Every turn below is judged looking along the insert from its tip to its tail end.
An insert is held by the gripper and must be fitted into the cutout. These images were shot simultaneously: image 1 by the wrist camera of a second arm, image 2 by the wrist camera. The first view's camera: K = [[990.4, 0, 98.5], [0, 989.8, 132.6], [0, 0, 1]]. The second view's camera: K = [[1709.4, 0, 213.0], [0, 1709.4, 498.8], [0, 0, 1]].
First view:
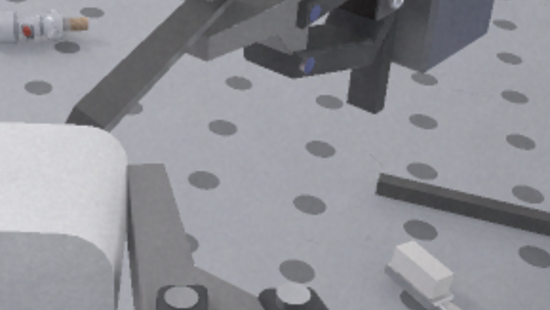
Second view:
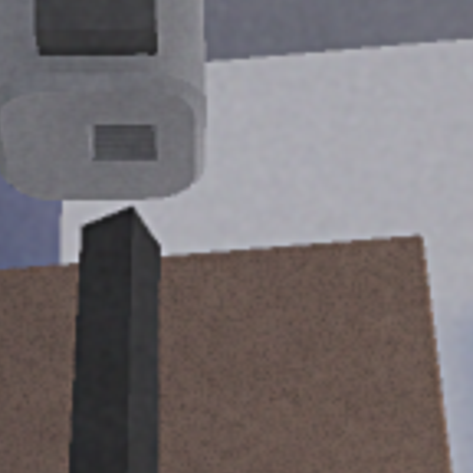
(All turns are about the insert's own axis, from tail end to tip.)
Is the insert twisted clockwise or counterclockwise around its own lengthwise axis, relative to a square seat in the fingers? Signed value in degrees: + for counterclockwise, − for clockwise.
-26

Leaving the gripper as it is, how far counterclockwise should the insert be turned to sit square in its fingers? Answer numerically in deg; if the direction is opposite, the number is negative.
26
